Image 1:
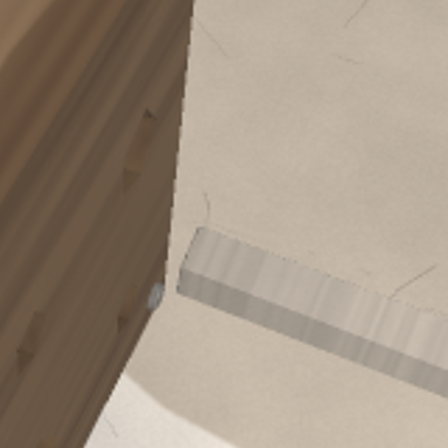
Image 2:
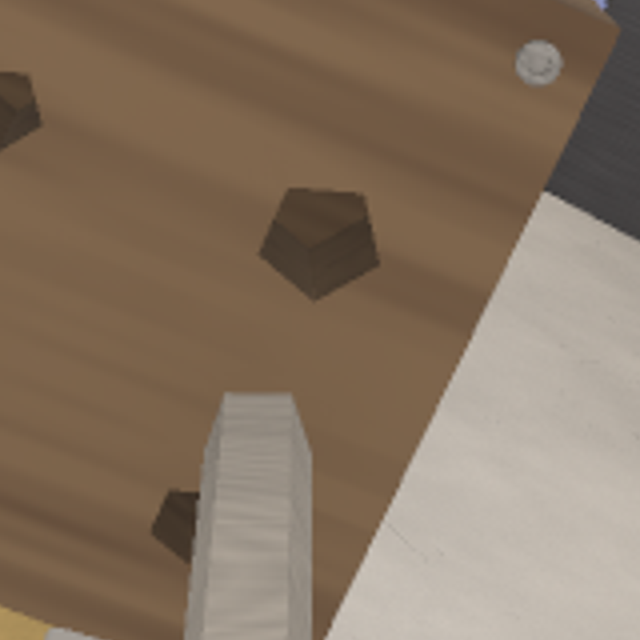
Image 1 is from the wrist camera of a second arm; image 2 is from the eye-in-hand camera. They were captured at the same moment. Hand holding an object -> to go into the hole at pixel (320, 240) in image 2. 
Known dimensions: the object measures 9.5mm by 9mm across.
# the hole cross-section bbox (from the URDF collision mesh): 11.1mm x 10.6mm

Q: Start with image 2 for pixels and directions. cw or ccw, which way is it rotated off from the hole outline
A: ccw
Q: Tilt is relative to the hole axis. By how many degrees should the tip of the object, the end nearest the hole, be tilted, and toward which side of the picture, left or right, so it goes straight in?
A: 2° to the left
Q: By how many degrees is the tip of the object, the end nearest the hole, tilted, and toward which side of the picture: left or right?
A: 2° to the right
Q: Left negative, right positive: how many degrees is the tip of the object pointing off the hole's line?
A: 2°
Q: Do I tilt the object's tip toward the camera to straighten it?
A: No.
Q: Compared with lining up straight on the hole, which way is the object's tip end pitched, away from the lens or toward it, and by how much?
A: Toward the lens, 3°
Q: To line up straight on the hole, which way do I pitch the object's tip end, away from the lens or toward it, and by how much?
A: Away from the lens, 3°
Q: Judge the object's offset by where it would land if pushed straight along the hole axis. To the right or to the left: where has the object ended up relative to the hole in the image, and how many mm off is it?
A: To the left, 6.6 mm
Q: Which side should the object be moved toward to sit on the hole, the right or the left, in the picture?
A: right
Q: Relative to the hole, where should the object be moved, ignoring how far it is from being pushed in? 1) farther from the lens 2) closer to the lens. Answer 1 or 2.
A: 2
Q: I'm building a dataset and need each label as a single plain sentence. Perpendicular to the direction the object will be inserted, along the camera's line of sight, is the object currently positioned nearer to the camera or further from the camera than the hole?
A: It is positioned further from the camera.
